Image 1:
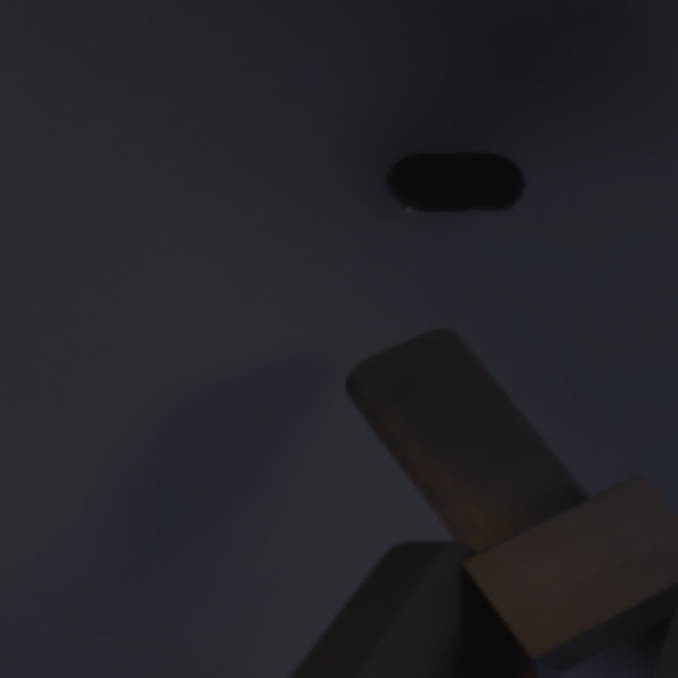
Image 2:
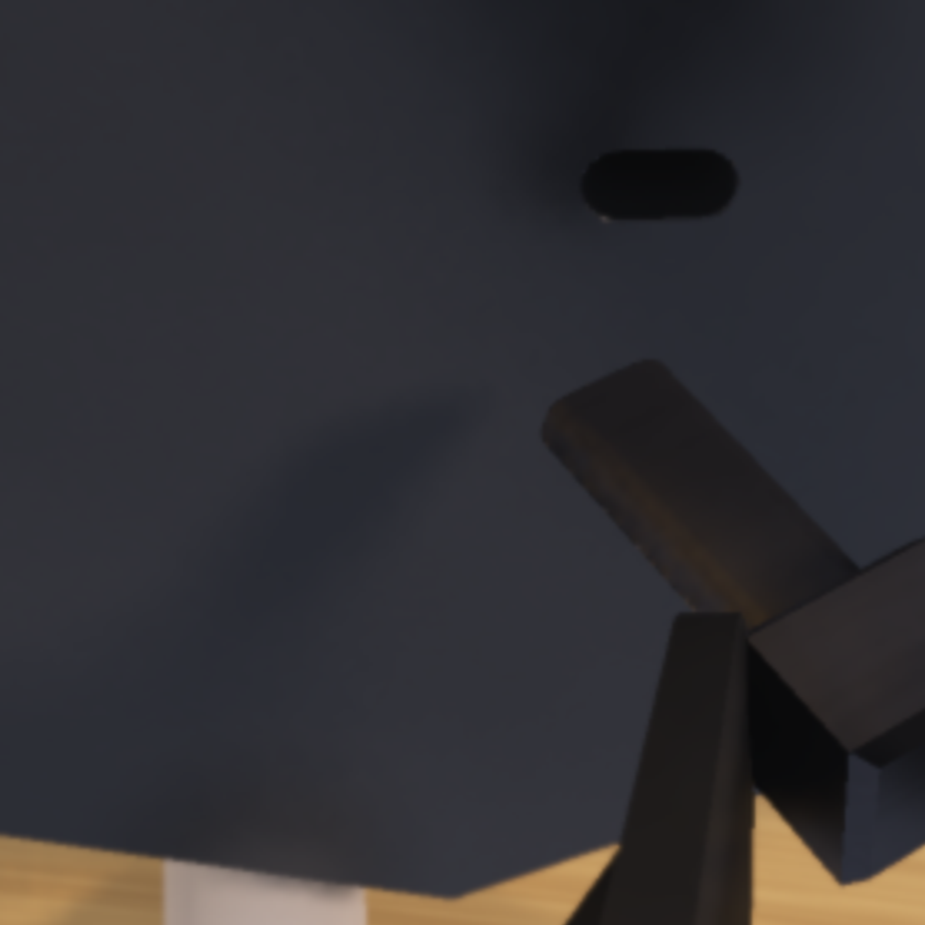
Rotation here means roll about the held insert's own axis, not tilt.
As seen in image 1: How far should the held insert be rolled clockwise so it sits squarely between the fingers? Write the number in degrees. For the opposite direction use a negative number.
-3
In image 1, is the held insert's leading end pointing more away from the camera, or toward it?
Away
